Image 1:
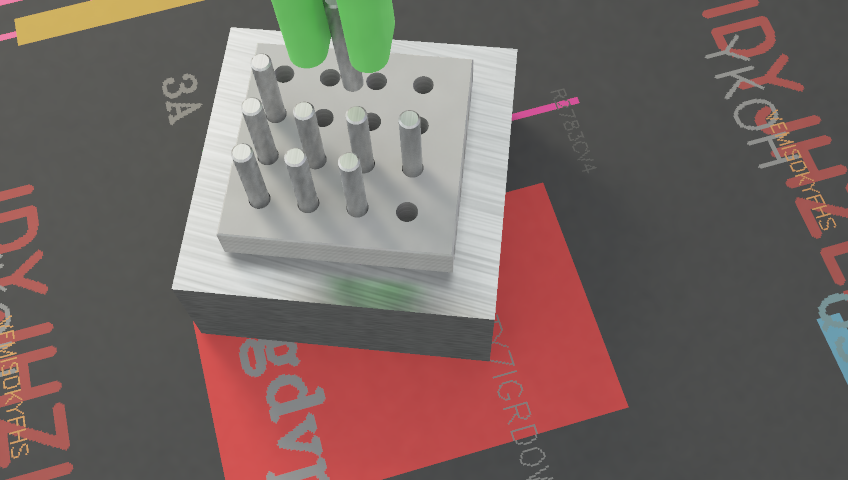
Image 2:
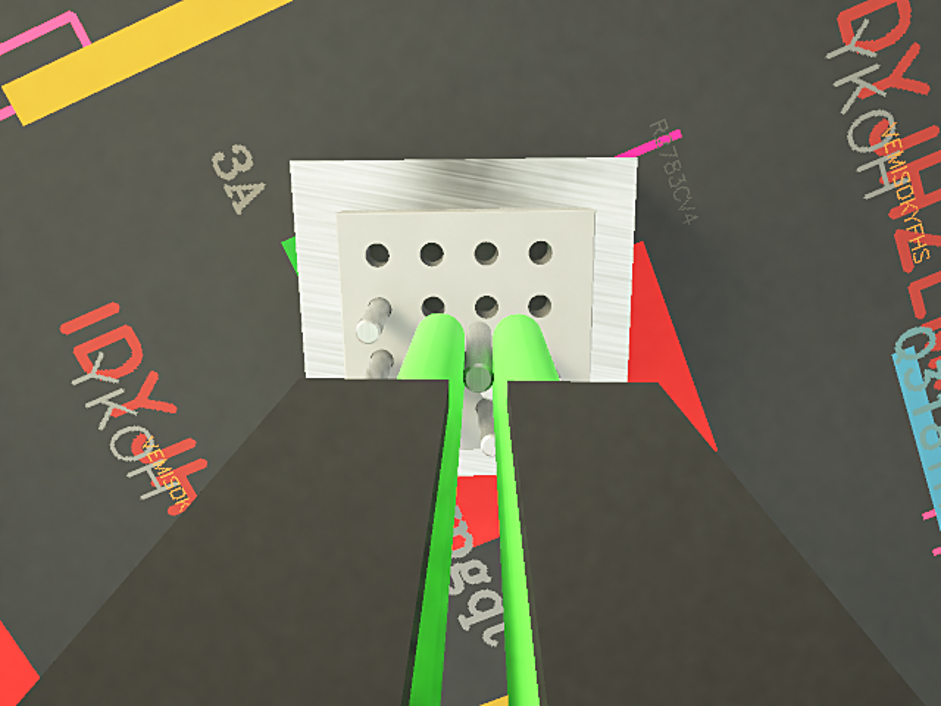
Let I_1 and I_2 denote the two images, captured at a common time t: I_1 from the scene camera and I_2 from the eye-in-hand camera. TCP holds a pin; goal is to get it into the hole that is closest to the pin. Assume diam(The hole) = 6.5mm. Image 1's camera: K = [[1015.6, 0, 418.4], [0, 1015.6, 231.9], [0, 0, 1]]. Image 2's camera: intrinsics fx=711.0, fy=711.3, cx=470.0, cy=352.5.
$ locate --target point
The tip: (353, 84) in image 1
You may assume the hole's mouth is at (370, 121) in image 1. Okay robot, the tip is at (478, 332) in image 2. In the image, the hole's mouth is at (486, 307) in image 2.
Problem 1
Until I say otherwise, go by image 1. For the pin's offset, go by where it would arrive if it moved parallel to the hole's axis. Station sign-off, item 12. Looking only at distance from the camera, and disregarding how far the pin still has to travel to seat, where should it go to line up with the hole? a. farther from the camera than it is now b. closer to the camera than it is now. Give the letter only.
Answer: a
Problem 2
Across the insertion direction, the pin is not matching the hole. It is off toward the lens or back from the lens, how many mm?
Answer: Toward the lens, 0.9 mm.
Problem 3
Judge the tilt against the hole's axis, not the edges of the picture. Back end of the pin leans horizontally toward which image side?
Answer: Left
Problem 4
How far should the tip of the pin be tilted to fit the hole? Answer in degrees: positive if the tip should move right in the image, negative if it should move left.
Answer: -2.2°
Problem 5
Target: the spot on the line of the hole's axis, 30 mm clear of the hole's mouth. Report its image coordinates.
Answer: (362, 65)
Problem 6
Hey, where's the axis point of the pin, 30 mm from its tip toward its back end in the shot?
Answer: (338, 19)
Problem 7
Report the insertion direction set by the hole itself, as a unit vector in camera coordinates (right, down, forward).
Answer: [0.03, 0.42, 0.91]
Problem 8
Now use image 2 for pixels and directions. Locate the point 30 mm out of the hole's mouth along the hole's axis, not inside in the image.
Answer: (492, 332)
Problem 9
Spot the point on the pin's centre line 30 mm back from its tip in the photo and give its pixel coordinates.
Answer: (478, 366)
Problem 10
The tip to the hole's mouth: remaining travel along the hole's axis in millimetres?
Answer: 23.1 mm
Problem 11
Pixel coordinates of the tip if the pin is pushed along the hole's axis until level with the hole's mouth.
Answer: (475, 313)
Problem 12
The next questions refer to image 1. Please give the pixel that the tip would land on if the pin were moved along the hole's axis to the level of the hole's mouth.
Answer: (360, 125)
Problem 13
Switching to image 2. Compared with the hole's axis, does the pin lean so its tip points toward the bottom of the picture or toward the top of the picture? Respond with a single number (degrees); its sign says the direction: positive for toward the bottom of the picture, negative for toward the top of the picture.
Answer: +0.1
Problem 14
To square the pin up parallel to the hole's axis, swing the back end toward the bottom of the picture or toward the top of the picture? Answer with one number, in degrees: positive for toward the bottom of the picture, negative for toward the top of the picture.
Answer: +0.1
